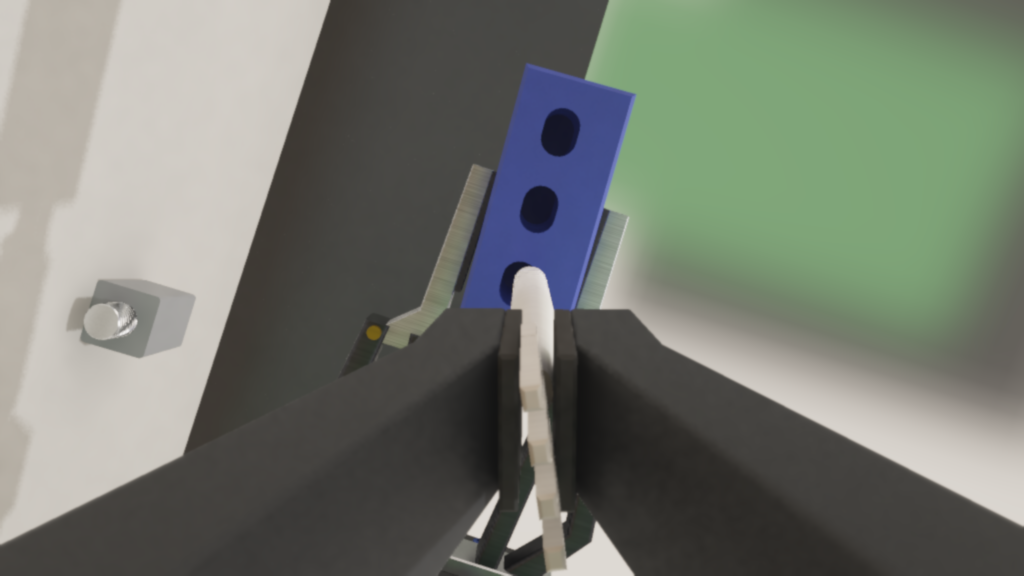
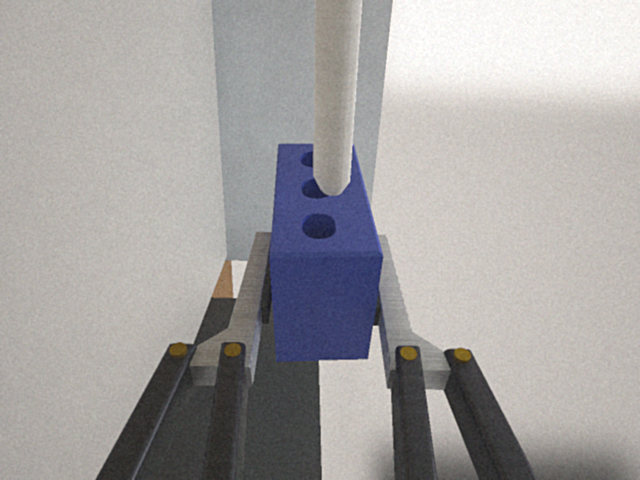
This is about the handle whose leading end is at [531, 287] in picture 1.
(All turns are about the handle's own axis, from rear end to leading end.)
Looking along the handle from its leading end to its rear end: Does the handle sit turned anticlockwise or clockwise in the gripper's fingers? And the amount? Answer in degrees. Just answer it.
clockwise, 8°
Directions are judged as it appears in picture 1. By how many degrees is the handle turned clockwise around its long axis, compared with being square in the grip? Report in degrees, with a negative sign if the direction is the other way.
-8
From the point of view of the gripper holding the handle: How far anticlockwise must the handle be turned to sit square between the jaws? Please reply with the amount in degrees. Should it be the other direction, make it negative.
-8
